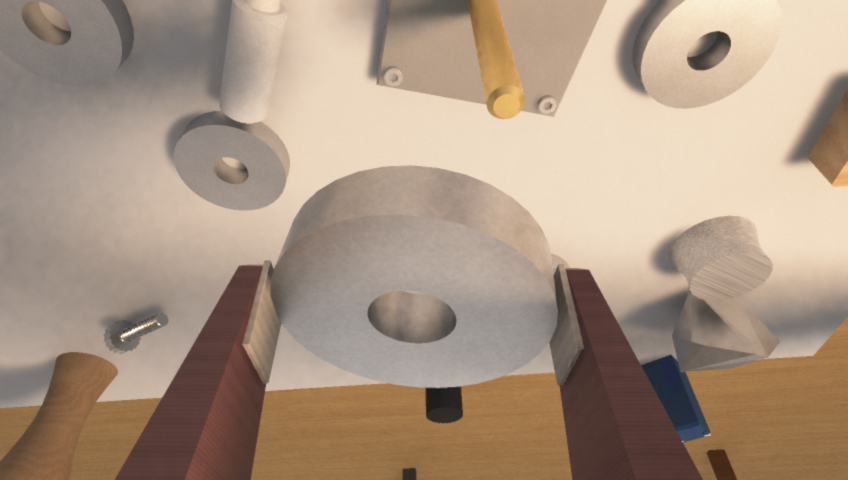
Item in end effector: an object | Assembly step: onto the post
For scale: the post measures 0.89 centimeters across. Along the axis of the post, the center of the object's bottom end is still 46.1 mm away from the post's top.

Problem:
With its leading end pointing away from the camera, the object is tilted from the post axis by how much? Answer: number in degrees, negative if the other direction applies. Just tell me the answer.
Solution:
1
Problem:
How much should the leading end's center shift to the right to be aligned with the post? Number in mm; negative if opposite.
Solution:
20.8
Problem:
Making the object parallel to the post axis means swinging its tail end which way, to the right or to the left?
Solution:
Right
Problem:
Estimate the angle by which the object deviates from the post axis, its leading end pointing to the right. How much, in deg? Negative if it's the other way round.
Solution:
6
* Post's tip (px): (506, 105)
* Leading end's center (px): (418, 268)
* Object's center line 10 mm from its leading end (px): (412, 317)
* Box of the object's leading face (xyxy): [289, 164, 550, 340]
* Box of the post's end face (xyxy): [493, 94, 519, 117]
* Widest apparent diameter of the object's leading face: 263 px
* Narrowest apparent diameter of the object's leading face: 173 px
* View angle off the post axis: 33 deg
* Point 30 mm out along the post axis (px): (526, 191)
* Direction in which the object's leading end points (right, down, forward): [0.09, -0.72, 0.69]
